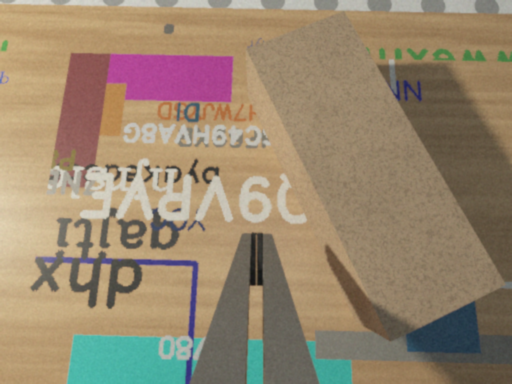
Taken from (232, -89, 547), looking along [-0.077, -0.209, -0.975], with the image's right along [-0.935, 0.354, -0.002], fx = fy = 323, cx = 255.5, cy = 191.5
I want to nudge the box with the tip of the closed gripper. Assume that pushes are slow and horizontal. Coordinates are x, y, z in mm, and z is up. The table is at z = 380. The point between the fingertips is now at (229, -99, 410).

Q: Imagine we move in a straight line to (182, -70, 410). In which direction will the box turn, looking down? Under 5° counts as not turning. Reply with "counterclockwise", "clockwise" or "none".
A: counterclockwise
